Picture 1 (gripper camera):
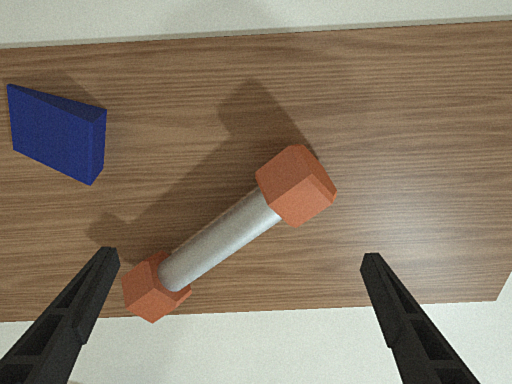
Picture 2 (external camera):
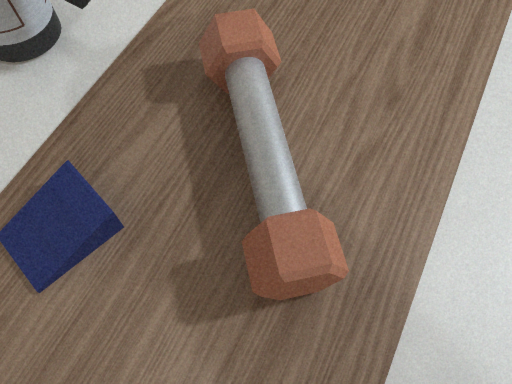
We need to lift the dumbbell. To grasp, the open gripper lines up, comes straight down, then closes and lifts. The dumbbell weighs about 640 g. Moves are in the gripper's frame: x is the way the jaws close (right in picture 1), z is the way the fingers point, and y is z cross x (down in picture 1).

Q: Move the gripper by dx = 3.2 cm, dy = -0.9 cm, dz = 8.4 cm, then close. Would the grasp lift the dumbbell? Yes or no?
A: No
